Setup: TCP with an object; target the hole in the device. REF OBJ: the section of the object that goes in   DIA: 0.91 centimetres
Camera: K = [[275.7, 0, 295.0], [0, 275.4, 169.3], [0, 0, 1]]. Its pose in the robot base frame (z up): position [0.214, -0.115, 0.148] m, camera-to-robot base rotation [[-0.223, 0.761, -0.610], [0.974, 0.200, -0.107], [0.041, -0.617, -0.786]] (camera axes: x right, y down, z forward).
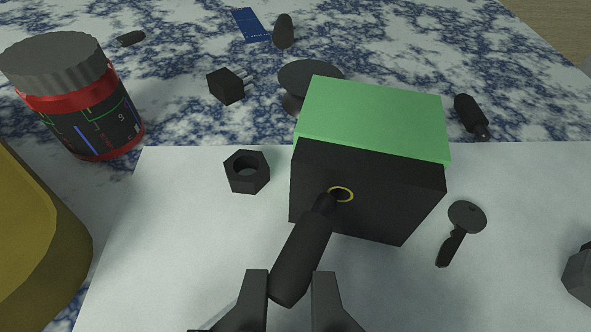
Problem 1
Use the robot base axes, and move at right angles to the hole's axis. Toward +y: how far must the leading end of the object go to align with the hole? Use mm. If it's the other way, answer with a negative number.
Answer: 4.8
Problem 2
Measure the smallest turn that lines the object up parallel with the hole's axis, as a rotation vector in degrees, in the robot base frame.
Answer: [0, -1, 13]
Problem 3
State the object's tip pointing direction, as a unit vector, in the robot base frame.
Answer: [-0.97, 0.22, 0.02]
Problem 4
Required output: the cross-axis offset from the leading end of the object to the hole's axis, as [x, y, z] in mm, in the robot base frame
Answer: [0.0, 4.8, -1.0]
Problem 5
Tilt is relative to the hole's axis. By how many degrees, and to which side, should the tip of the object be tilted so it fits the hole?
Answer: 13° to the left
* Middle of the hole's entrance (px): [340, 194]
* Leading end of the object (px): [328, 197]
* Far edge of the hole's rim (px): [338, 200]
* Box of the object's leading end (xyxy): [322, 192, 335, 201]
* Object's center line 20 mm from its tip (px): [311, 233]
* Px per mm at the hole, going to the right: 2.2
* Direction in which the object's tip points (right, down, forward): [0.44, -0.71, 0.56]
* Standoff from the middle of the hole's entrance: 3.4 mm
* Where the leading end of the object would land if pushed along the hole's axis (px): [330, 191]
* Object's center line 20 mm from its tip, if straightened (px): [321, 236]
